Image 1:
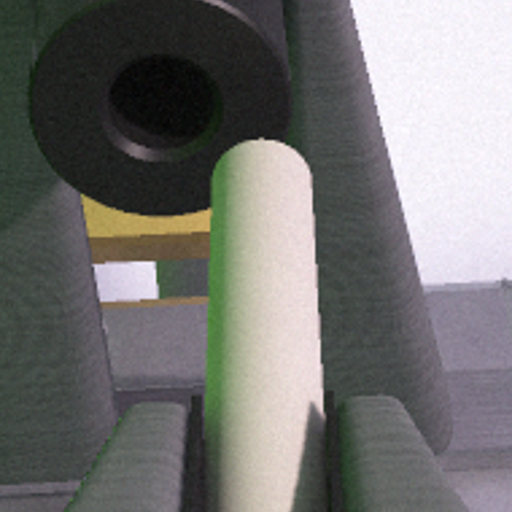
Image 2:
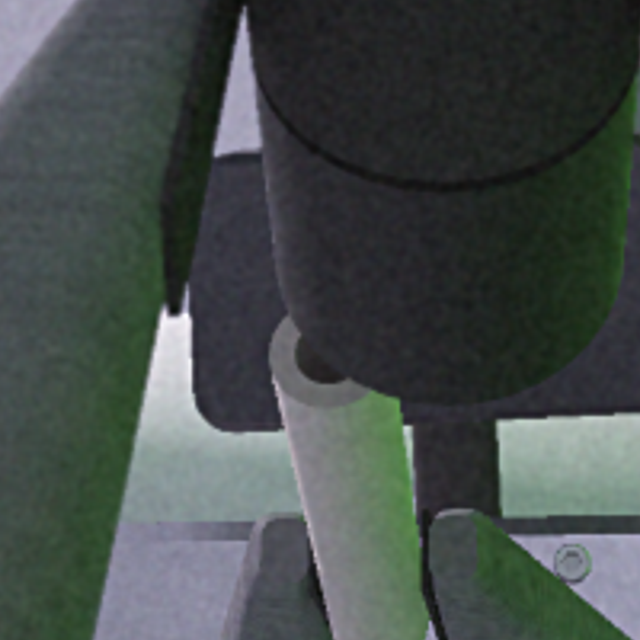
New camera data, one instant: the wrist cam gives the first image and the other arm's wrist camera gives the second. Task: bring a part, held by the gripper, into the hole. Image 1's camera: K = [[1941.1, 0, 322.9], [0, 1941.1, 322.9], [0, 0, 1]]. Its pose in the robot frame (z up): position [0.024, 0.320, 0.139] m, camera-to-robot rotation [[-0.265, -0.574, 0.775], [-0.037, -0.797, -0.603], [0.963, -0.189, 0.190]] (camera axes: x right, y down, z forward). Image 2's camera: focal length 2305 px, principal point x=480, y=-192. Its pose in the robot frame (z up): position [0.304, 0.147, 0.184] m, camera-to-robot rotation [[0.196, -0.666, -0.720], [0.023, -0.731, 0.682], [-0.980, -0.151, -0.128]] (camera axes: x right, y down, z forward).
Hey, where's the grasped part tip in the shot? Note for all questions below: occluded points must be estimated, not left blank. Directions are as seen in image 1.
x=261, y=183
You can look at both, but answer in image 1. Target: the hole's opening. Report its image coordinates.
x=160, y=109
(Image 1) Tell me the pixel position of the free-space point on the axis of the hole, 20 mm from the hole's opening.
x=161, y=236
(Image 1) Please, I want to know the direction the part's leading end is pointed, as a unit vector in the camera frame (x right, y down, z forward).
[-0.03, -0.56, 0.83]
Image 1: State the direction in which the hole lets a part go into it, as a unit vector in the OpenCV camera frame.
[-0.07, -0.60, 0.80]
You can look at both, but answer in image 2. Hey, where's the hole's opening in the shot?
x=449, y=251
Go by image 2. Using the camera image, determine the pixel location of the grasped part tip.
x=330, y=351
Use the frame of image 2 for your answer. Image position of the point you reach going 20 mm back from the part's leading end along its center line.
x=352, y=473
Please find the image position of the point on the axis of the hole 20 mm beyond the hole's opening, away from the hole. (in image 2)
x=452, y=398
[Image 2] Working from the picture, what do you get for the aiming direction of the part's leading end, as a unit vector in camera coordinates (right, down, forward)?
[-0.04, -0.65, -0.76]
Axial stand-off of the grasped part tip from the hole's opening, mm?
9.3 mm
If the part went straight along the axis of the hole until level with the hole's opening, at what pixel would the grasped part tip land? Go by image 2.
x=323, y=280
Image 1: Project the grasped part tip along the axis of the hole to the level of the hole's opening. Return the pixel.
x=257, y=126
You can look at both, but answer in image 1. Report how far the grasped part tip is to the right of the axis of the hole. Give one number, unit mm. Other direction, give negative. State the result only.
+8.4
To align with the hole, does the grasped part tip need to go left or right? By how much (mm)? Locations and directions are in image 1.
left, 8.4 mm
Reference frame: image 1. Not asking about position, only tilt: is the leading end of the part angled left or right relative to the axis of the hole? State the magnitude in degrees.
right, 2 degrees
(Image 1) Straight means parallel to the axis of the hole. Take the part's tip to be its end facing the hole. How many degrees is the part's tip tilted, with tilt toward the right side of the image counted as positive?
2°
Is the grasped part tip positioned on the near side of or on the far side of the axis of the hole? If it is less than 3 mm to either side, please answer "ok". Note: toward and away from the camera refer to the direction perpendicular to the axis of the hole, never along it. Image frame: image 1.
ok
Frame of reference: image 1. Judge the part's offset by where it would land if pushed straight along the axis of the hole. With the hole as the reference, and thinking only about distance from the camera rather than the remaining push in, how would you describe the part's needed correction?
Closer to the camera
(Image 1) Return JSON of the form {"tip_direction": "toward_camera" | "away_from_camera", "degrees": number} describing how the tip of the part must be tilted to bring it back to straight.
{"tip_direction": "toward_camera", "degrees": 3}
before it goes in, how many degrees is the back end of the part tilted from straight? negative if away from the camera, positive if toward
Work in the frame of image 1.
+3°
